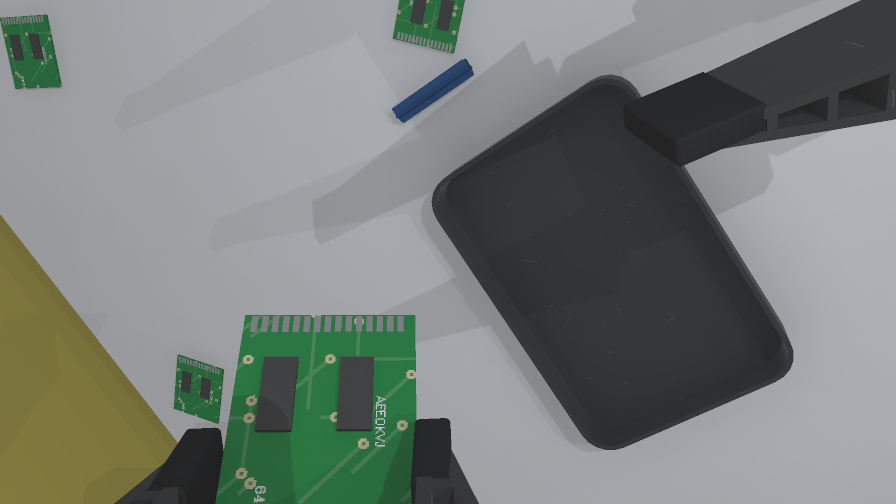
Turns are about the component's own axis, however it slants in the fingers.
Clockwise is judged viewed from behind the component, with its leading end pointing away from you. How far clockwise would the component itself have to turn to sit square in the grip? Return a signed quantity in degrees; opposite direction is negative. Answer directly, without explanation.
-5

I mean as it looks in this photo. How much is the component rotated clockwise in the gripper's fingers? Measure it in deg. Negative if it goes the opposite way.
5

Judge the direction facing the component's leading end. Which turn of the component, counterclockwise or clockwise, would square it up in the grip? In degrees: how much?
clockwise, 5°

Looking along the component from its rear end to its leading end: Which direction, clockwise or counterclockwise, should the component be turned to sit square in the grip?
counterclockwise
